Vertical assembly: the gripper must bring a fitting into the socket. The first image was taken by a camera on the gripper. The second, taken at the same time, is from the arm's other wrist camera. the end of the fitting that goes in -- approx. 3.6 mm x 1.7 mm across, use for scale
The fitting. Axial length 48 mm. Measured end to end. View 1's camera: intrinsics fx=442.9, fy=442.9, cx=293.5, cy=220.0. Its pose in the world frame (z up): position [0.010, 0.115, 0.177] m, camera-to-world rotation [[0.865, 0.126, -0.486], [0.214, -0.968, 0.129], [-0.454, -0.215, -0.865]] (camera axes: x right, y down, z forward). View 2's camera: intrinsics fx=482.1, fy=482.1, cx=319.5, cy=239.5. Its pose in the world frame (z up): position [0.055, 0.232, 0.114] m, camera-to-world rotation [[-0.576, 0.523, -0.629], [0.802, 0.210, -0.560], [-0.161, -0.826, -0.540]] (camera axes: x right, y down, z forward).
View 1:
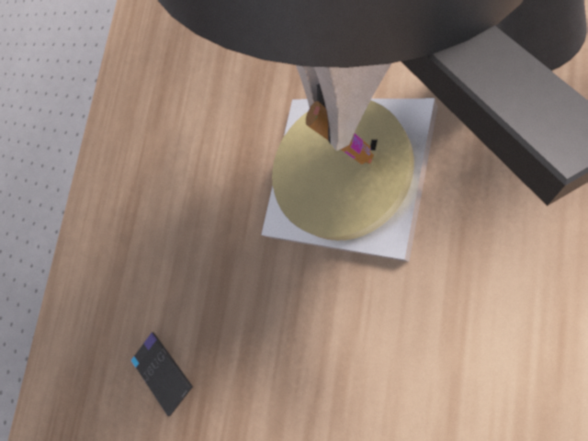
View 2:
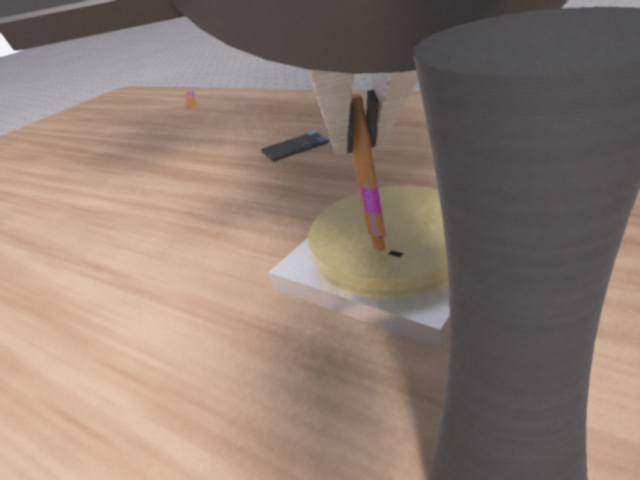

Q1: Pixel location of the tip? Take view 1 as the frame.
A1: (370, 158)
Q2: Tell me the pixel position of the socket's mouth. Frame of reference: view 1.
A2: (373, 144)
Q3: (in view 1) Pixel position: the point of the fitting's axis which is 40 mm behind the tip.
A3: (324, 122)
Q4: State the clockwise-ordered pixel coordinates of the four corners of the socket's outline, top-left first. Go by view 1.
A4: (371, 139), (377, 139), (375, 150), (369, 150)
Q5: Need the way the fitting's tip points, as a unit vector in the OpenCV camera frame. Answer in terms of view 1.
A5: [0.48, 0.14, 0.86]
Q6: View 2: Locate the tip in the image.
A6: (379, 248)
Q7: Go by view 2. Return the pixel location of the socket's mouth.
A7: (395, 253)
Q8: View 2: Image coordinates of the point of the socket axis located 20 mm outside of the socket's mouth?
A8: (390, 196)
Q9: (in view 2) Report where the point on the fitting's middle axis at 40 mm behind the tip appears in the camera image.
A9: (356, 124)
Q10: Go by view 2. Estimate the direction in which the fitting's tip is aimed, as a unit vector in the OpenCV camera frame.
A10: [0.21, 0.85, 0.48]
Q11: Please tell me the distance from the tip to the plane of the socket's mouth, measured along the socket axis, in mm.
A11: 0.3 mm
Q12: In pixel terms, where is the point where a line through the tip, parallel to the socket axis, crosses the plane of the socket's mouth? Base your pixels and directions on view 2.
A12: (379, 249)
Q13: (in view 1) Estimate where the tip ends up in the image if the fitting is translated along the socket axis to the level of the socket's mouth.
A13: (370, 159)
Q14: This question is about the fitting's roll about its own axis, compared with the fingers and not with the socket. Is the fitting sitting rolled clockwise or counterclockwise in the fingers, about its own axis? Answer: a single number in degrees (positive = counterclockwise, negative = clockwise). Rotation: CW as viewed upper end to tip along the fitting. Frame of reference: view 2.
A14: 28.8
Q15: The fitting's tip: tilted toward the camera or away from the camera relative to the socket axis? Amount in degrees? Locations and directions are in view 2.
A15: toward, 3.1 degrees
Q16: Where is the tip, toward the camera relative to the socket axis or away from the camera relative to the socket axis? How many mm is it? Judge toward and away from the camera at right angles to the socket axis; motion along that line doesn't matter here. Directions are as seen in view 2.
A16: away, 3.0 mm
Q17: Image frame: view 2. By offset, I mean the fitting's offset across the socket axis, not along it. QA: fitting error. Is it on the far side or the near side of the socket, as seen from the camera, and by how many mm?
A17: Far side, 3.0 mm
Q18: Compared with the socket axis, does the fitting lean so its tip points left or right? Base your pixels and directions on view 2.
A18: right
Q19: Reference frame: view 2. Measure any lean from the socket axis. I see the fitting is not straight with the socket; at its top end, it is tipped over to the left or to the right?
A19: It is tipped to the left.
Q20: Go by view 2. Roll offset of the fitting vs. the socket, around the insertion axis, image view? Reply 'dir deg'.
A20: cw 13.9
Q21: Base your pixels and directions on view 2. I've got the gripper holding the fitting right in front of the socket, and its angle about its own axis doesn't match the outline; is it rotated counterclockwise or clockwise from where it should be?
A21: It's rotated 13.9° clockwise from where it should be.
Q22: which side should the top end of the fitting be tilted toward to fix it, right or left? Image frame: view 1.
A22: right
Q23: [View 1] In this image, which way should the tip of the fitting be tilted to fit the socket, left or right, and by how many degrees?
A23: Left, 1.9 degrees
